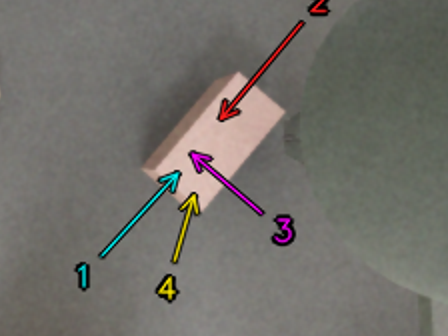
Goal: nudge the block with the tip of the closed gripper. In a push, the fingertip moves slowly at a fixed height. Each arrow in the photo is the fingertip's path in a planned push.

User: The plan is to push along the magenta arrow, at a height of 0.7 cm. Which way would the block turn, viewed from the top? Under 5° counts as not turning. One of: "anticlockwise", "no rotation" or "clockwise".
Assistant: clockwise
